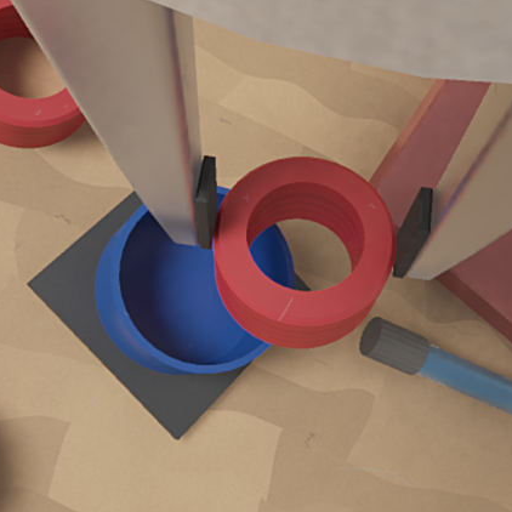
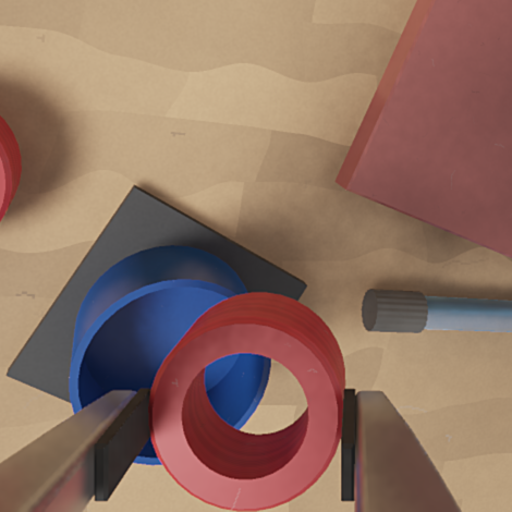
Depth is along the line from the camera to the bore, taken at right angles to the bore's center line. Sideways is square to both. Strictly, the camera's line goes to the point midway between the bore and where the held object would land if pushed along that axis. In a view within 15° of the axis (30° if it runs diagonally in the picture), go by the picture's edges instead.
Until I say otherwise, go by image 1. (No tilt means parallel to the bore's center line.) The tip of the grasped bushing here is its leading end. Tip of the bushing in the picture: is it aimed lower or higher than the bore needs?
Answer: lower
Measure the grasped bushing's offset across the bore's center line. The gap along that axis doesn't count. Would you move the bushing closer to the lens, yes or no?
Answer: Yes
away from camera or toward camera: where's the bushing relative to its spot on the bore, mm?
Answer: away from camera, 14 mm
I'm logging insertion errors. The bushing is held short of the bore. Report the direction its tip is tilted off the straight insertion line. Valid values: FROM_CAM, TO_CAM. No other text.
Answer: FROM_CAM
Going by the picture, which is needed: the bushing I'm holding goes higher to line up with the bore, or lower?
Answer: higher
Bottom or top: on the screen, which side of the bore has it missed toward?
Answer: bottom
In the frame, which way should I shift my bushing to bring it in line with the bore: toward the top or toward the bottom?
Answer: top
